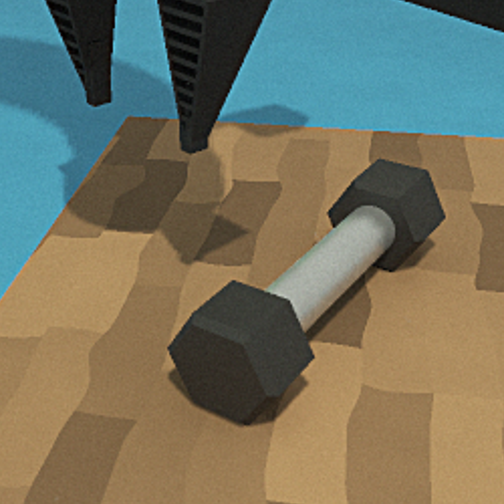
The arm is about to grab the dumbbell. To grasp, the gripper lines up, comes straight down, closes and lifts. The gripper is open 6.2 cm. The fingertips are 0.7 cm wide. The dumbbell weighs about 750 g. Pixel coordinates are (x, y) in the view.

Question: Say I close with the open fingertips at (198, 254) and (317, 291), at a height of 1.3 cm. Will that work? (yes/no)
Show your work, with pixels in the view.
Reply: Way in: a finger hits the dumbbell at (318, 258).
Answer: no
